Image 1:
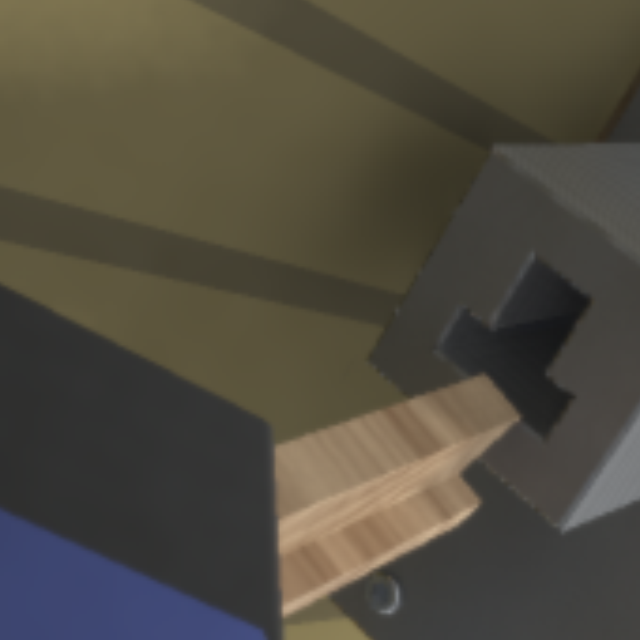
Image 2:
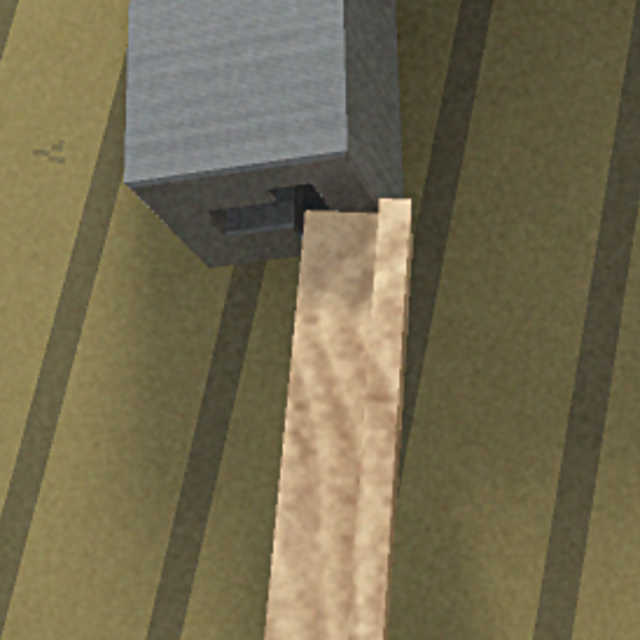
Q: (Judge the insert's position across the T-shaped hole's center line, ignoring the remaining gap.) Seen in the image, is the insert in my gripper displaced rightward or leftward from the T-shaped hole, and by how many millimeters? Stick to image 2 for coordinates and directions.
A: Rightward, 8 mm
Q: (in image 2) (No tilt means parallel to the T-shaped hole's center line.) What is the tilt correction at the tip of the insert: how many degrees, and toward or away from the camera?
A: 5° toward the camera
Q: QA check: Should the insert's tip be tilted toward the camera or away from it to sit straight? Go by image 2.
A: The tip should be tilted 5° toward the camera.
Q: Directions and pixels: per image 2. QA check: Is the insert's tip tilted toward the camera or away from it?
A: The tip is tilted 5° away from the camera.
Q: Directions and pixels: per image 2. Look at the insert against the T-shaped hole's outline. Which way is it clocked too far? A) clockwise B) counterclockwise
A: A
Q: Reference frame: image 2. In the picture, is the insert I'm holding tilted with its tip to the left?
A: No
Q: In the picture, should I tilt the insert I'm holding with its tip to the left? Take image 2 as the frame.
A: Yes
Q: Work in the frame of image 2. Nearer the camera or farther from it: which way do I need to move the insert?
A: Farther from it.
